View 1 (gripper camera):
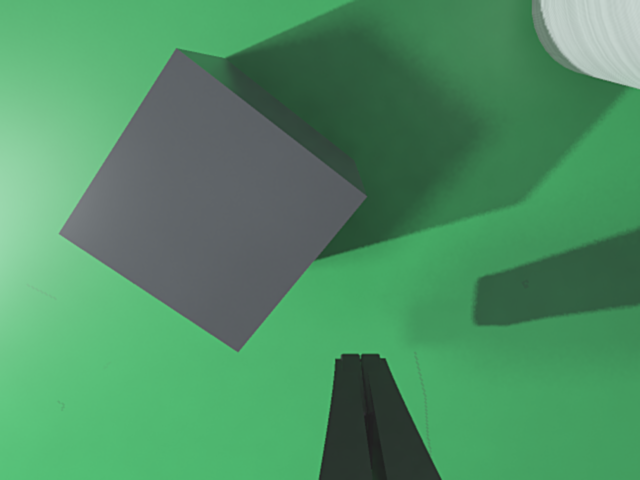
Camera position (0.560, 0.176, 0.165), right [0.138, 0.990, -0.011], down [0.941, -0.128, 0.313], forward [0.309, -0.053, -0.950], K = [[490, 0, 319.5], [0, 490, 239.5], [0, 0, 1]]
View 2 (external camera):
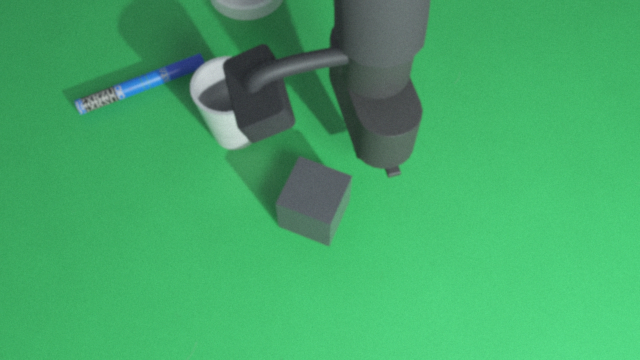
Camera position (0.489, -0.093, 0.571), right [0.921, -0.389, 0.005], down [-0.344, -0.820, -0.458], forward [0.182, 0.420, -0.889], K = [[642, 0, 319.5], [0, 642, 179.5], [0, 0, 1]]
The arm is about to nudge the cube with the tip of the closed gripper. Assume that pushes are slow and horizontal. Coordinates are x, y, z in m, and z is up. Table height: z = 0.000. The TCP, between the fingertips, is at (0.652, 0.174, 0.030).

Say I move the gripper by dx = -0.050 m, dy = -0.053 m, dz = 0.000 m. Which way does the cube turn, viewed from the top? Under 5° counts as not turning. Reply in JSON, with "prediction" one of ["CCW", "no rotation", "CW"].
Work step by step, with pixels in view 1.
The push goes from (359, 378) to (159, 252).
In view 1, it goes mostly left.
The center of mass is at (230, 191).
The push's line passes below the center of mass.
Pushing left, below the center of mass, turns it clockwise.
Answer: {"prediction": "CW"}
